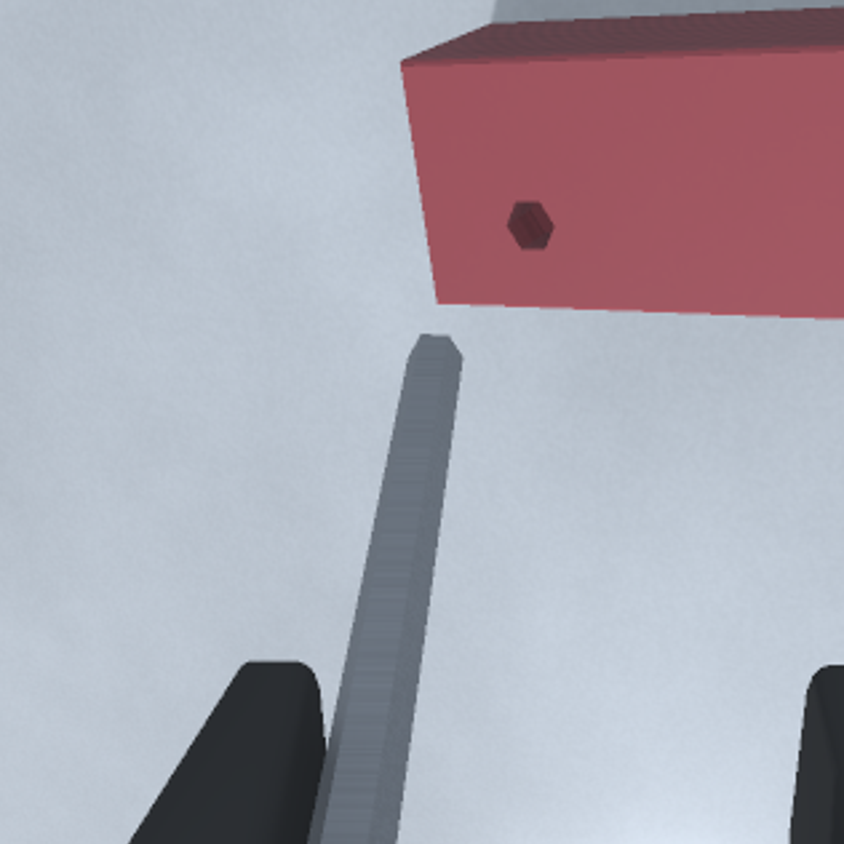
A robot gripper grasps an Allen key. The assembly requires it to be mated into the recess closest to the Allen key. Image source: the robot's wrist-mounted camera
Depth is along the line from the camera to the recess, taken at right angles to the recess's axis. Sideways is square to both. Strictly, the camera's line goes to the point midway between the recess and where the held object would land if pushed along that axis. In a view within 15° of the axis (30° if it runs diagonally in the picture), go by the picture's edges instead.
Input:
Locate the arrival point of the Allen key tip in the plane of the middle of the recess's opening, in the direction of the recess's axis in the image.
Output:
[582, 250]
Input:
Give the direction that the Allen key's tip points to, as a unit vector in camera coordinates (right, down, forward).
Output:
[0.01, -0.59, 0.80]
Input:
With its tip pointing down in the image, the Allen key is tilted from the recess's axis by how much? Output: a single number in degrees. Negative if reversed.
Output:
-16
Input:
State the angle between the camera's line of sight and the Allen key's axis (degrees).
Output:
24
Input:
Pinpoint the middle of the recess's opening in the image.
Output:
[530, 225]
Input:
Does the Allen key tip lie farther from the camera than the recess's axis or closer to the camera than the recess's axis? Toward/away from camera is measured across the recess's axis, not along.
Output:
closer
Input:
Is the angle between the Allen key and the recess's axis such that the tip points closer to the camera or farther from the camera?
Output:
farther
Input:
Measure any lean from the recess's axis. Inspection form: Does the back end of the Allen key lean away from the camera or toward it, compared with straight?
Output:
The back end leans 19° toward the camera.
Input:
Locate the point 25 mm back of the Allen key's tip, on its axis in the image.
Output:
[410, 502]
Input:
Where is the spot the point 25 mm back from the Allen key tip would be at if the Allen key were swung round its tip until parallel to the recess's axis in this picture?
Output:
[263, 479]
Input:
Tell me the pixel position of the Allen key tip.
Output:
[435, 355]
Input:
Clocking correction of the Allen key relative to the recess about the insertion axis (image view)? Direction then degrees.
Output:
CCW 7 deg
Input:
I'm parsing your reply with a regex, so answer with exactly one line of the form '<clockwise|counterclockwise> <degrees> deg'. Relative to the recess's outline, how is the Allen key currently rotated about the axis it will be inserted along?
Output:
clockwise 7 deg
